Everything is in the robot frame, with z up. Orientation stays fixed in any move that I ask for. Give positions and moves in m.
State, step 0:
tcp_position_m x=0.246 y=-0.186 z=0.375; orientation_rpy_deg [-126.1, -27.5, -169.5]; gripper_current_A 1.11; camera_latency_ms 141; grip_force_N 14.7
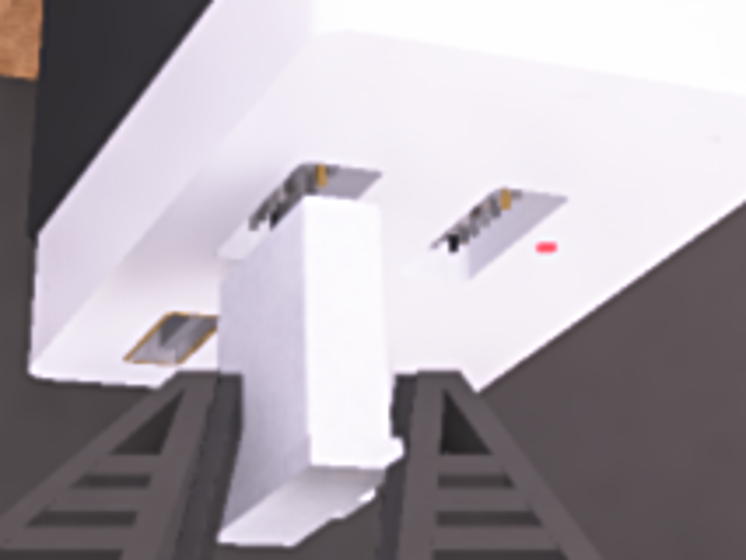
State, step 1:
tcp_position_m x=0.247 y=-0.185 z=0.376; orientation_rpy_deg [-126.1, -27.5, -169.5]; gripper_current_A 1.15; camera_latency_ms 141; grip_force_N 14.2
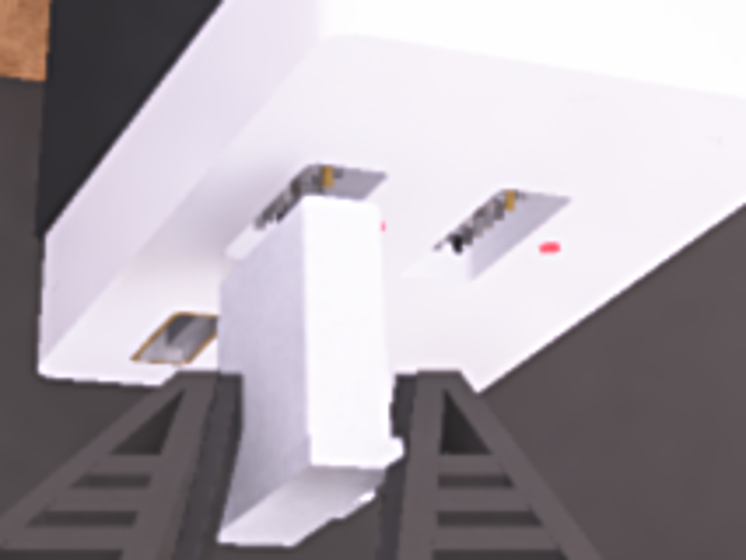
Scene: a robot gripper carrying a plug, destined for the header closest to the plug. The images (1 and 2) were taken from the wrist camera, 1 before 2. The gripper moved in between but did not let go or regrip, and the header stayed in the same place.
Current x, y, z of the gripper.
x=0.247 y=-0.185 z=0.376
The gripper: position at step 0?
x=0.246 y=-0.186 z=0.375
